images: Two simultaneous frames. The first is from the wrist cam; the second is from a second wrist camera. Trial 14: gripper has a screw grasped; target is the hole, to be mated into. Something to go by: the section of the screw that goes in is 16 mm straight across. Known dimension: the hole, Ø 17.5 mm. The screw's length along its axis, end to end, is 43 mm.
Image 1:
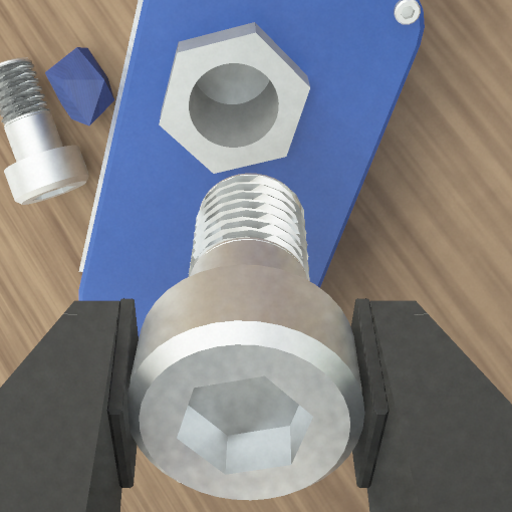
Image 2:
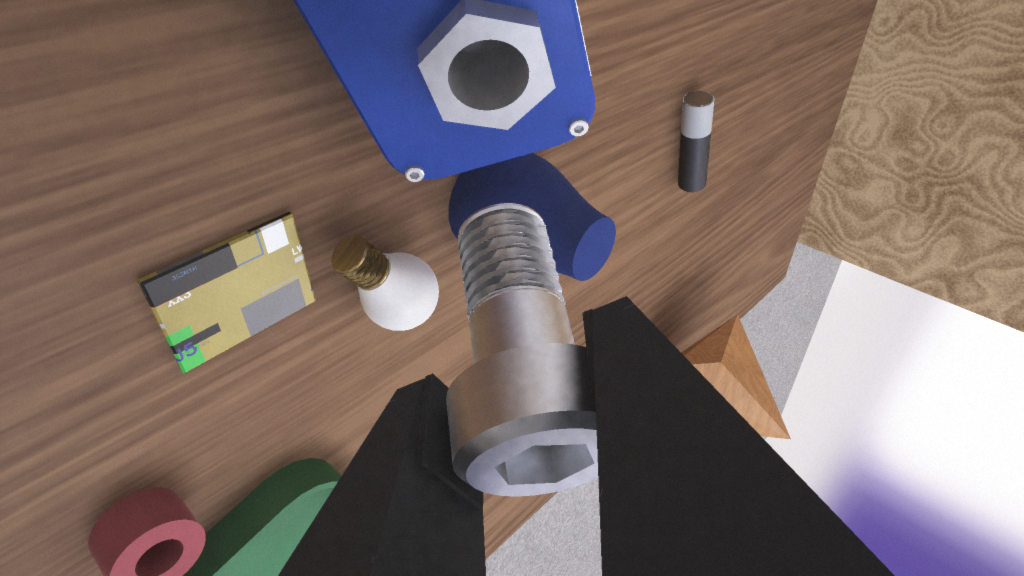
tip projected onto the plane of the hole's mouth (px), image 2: (482, 83)
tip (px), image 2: (501, 233)
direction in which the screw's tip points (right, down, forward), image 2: [-0.15, -0.78, 0.61]

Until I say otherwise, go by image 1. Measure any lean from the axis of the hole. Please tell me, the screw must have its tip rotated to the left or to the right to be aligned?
To the left.

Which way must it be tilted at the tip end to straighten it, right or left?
left

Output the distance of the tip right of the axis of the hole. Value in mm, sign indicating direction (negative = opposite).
2

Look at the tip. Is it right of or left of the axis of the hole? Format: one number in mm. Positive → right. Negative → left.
2
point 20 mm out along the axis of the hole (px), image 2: (497, 138)
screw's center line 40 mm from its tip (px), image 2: (541, 445)
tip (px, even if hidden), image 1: (250, 218)
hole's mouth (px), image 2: (488, 76)
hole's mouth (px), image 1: (233, 106)
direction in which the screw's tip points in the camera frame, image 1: [0.05, -0.51, 0.86]

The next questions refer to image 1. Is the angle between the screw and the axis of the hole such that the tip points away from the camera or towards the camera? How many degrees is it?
away, 1 degree
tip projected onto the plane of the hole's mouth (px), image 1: (243, 103)
